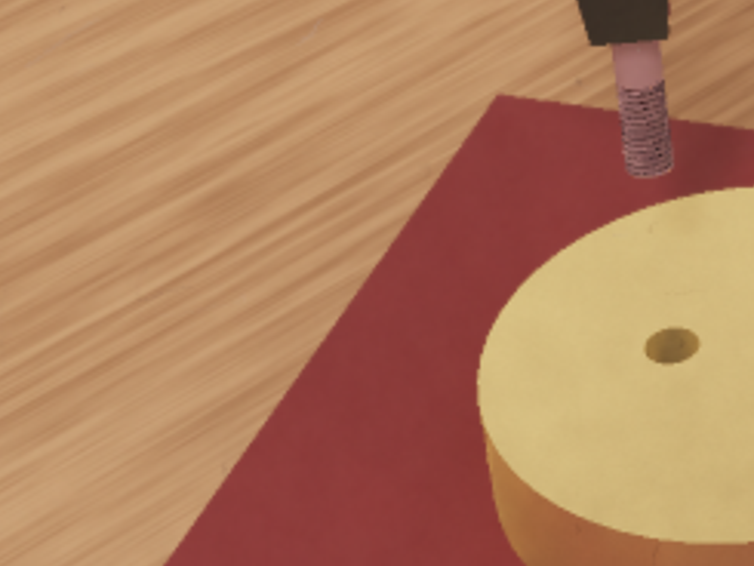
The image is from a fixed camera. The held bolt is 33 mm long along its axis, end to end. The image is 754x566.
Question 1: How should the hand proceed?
Tilt the held bolt's back end 10 degrees towards the camera, pivoting on its tip. Then guide it straight in.
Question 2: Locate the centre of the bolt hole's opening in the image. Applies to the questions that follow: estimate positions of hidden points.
x=672, y=345
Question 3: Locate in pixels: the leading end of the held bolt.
x=650, y=167
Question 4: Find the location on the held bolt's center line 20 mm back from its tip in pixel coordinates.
x=637, y=58
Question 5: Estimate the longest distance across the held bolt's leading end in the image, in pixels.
47 px
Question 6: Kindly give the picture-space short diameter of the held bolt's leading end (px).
21 px
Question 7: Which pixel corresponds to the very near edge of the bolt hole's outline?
x=674, y=363
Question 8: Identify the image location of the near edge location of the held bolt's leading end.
x=651, y=178
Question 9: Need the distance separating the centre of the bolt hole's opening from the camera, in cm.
53.9 cm
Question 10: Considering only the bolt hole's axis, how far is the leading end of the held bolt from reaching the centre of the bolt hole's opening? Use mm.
38 mm
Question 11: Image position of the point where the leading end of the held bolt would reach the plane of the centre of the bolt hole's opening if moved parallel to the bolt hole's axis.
x=671, y=345
